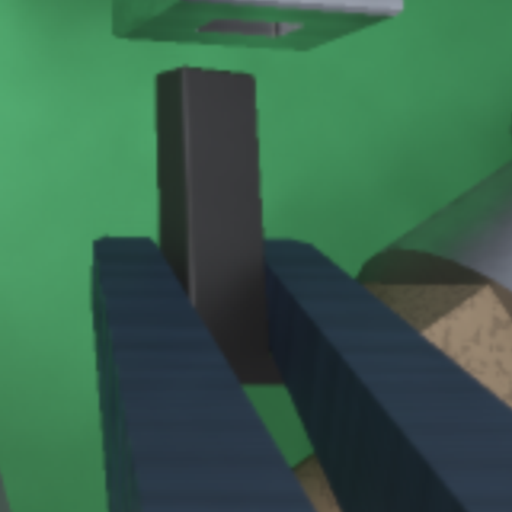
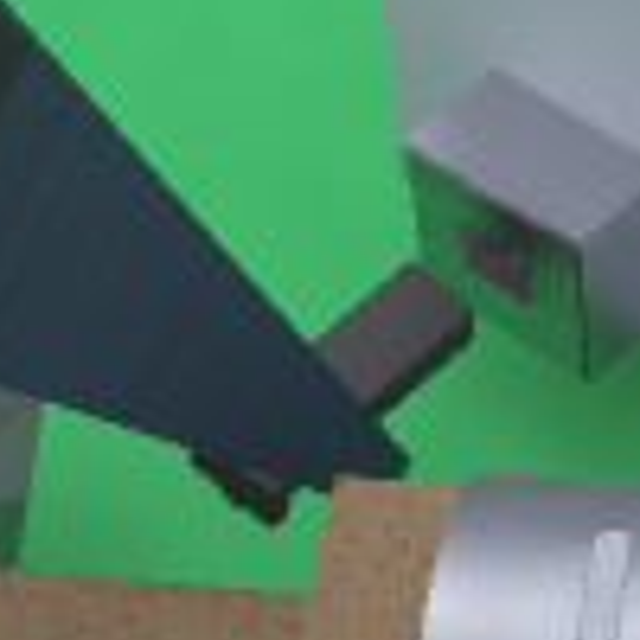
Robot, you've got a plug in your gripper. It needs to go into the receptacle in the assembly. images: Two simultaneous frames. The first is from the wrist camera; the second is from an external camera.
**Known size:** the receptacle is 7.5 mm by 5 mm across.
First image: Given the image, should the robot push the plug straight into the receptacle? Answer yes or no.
No. Roll the plug 11.9 degrees counterclockwise, as seen from its rear end. Shift the plug 3.6 mm right and 1.5 mm towards the camera. Then slide it straight in.
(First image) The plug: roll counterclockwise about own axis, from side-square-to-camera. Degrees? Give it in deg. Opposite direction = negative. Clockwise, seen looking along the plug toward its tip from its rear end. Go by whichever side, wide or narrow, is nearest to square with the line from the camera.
-34.3
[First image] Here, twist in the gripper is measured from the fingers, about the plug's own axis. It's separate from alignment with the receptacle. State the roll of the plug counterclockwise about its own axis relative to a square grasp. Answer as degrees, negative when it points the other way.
-19.0
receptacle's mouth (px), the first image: [248, 27]
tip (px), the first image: [204, 73]
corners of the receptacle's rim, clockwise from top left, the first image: [192, 31], [216, 18], [307, 24], [278, 36]
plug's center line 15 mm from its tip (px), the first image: [211, 263]
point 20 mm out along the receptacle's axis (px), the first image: [262, 285]
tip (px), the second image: [442, 299]
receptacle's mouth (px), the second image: [495, 264]
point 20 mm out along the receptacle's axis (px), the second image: [318, 415]
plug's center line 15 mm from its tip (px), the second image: [310, 412]
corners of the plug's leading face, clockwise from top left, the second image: [411, 255], [478, 309], [473, 343], [407, 290]
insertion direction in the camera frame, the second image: [0.66, -0.63, 0.41]
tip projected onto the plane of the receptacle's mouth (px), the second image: [472, 274]
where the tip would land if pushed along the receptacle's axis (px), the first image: [202, 32]
